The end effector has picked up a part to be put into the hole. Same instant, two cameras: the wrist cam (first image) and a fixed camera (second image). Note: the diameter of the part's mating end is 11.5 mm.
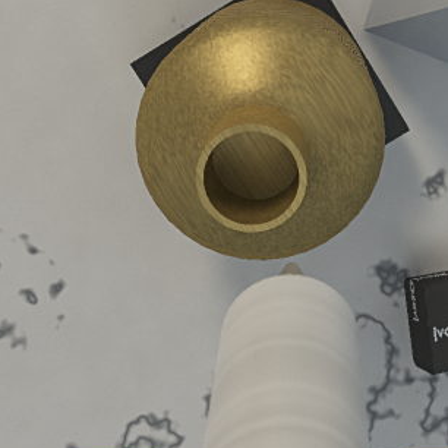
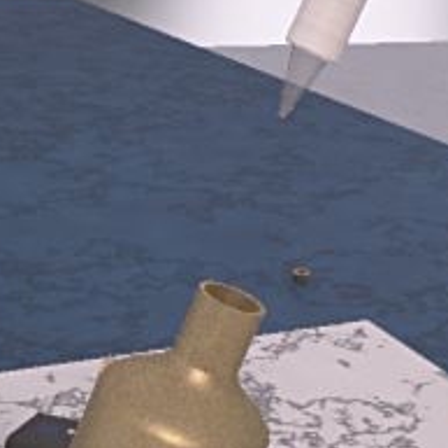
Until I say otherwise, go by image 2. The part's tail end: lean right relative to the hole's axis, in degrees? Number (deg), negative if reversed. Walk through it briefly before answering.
Tip at [280, 117]
30 mm back along its center line: [323, 25]
If it were straight, that would be at [320, 24]
The difference has a component of 2.8 px right
At about 3.37 px/mm, that's 2.8 / 3.37 = 0.8 mm
Its tail end leans asin(0.8 / 30) = 2° that way, so its tip points left
Final answer: 2
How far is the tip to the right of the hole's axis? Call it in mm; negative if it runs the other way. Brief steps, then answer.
Tip at [280, 117], hole at [232, 298]
Gap along the axis ≈ 57.0 mm
Pushed straight in, it lands at [209, 284]
Its miss has a component of 26.5 px left
Scale that way ≈ 3.22 px/mm
Offset = 26.5 / 3.22 = 8.2 mm
Final answer: -8.2
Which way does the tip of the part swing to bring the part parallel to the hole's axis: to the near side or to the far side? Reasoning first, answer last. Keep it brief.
If it were straight, the part would be seen about 81° from end-on
It's seen about 87° from end-on
Its tail end leans 87 - 81 = 6° to the far side, so its tip points to the near side
Final answer: far side
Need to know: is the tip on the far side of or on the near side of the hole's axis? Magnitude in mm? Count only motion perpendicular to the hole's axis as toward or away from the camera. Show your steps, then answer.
Image 2: tip at [280, 117], hole at [232, 298]
Image 1: tip at [291, 269], hole at [251, 178]
Let g be the gap along the axis, d the offset away from image 2's camera, and s the offset to the right in image 2
s ≈ -8.2 mm
In image 2 it looks 55.5 mm out along the axis: 0.96 g + 0.3 d = 55.5
In image 1 it looks 11.7 mm out along the axis: 0.23 g + 0.81 d + 0.54 s = 11.7
Solving: g = 56.6 mm, d = 3.8 mm
Final answer: far side, 3.8 mm
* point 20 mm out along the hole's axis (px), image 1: [245, 203]
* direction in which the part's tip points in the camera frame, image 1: [-0.04, -0.24, 0.97]
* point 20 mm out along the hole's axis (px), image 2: [257, 240]
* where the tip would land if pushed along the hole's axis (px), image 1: [297, 181]
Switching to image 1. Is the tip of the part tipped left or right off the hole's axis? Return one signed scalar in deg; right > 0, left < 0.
0
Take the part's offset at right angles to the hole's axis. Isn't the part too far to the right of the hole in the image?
Yes
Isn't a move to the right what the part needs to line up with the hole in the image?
No
